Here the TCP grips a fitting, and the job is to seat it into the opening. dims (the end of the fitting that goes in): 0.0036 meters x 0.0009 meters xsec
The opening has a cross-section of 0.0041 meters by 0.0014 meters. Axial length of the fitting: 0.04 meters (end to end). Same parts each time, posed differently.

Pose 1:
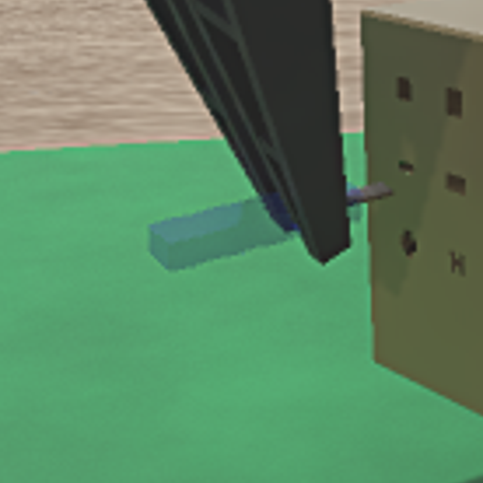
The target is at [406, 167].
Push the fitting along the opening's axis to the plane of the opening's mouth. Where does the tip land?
[414, 182]

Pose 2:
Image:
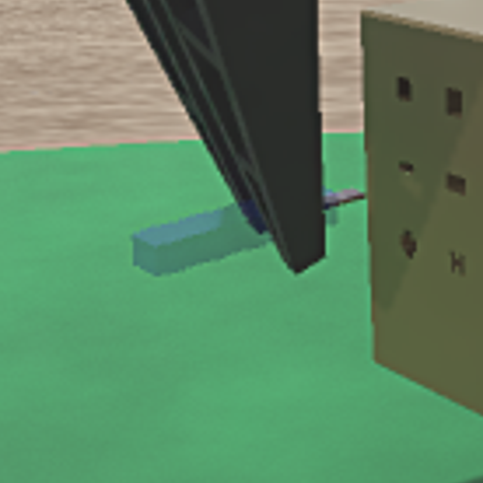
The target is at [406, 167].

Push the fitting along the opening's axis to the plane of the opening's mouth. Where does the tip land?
[407, 182]

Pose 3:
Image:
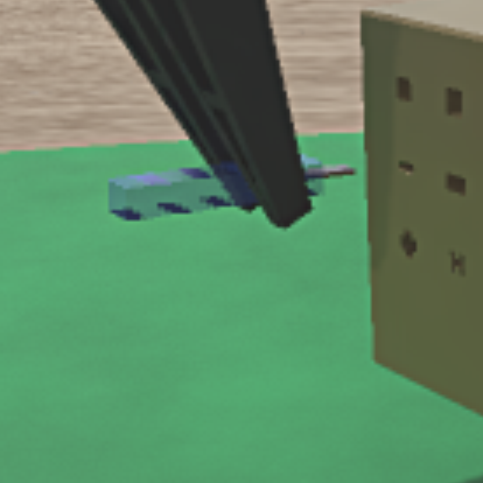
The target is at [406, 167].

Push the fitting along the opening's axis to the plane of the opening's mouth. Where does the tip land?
[401, 158]

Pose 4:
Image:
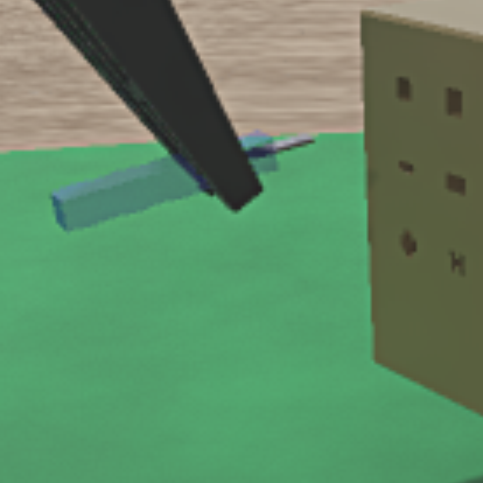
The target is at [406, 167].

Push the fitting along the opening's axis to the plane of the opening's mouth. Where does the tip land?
[405, 119]
